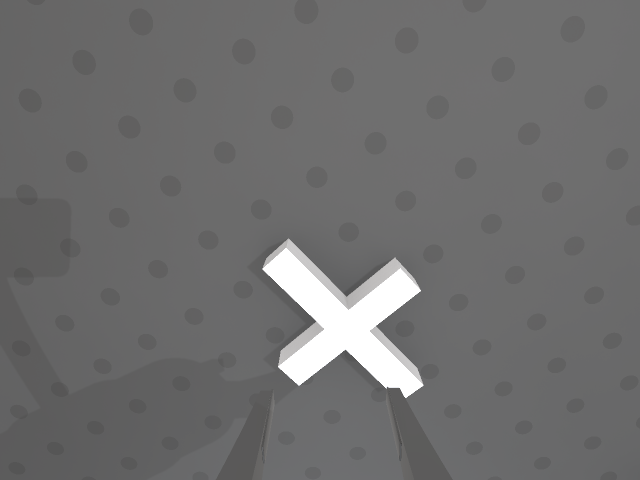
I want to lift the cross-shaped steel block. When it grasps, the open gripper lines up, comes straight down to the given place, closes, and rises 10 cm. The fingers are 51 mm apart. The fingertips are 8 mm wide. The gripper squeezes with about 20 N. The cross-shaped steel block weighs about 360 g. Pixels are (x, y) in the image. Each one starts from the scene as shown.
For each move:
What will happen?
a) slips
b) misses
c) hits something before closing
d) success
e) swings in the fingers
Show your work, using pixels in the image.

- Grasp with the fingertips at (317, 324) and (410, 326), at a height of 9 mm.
Way in: a finger hits the cross-shaped steel block at (316, 337).
Answer: c

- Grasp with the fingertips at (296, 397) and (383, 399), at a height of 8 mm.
Way in: clear.
Between the pads: nothing. They close 9 mm to the side of it.
Answer: b
